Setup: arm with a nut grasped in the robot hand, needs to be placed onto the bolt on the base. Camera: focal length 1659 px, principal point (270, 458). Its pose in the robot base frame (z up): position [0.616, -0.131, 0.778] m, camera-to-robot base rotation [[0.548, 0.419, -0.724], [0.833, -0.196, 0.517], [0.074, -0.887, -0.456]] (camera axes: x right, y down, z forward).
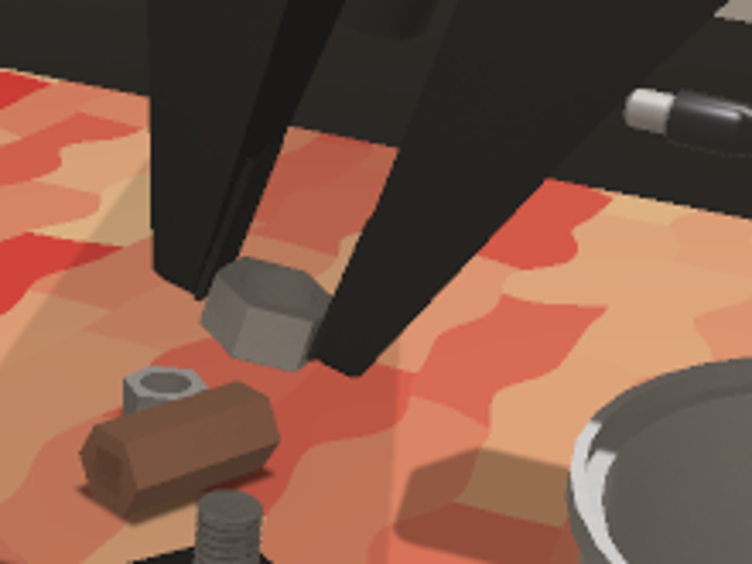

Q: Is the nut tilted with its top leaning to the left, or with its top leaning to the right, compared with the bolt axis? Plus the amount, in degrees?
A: right, 13°
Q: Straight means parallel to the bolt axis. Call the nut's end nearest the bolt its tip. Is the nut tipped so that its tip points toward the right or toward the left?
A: Its tip points toward the left.
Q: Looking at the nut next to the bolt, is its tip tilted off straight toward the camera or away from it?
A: Its tip is tilted off away from the camera.
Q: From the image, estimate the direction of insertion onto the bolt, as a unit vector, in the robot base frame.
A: [0.00, 0.00, -1.00]
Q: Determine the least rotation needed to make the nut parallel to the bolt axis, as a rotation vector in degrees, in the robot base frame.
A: [9, -10, 0]
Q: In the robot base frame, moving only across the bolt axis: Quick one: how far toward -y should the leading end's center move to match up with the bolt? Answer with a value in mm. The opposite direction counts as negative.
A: 3
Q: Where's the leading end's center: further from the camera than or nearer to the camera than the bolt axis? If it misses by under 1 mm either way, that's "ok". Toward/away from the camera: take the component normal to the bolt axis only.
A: further
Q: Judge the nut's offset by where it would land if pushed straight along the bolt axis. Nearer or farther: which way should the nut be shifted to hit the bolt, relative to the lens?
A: Nearer
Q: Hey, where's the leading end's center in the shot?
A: (260, 339)
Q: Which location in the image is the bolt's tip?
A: (230, 504)
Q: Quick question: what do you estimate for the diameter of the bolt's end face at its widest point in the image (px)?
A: 65 px
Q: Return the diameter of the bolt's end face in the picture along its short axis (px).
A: 31 px
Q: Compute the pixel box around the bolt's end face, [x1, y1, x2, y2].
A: [198, 489, 262, 520]
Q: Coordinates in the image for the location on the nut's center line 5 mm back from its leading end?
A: (273, 301)
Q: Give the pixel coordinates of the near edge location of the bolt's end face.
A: (229, 520)
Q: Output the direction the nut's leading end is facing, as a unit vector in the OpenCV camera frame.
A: [-0.29, 0.82, 0.50]
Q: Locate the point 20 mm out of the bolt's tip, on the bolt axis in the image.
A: (241, 349)
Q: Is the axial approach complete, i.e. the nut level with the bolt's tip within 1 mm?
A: no
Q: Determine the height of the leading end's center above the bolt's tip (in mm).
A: 20 mm
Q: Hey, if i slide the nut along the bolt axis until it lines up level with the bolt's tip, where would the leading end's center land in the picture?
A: (248, 493)
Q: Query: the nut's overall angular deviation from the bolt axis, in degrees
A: 13°
